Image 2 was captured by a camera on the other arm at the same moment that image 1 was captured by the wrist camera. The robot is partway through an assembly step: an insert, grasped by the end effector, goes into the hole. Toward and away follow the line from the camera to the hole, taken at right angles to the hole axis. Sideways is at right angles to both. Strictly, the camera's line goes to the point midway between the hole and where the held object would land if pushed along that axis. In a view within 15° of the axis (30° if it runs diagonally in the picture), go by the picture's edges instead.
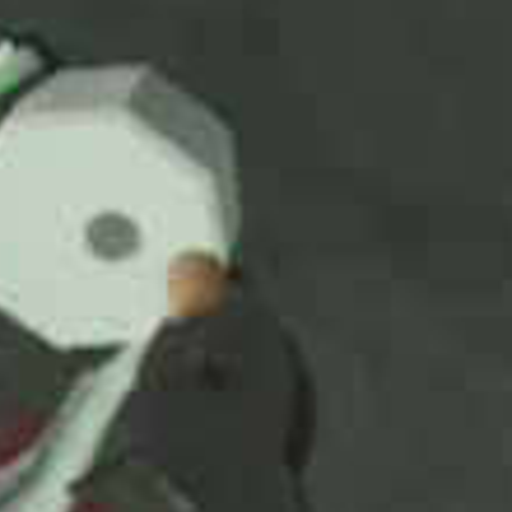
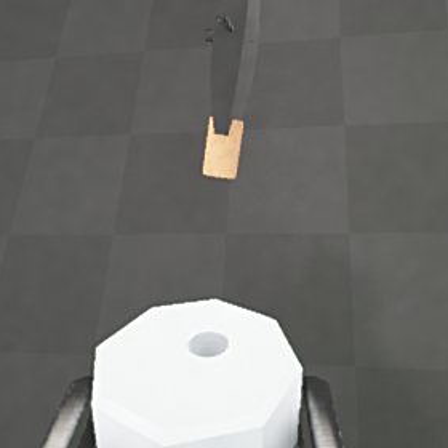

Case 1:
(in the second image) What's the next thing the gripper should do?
Tilt the insert's tail end 9° left and 12° toward the camera, pivoting on its tip. Shift the insert 2.4 mm left and 16.5 mm toward the camera. Then push it straight in.
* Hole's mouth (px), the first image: [112, 237]
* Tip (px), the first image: [194, 274]
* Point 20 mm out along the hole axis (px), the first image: [73, 322]
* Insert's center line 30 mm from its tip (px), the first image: [232, 439]
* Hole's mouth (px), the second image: [208, 342]
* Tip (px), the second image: [219, 175]
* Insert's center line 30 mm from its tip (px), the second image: [242, 10]
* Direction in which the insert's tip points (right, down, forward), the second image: [-0.14, 0.98, 0.11]
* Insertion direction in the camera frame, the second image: [-0.01, 0.94, 0.33]
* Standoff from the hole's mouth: 24.6 mm
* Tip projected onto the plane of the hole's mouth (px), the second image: [220, 291]
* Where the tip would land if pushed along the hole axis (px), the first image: [226, 174]
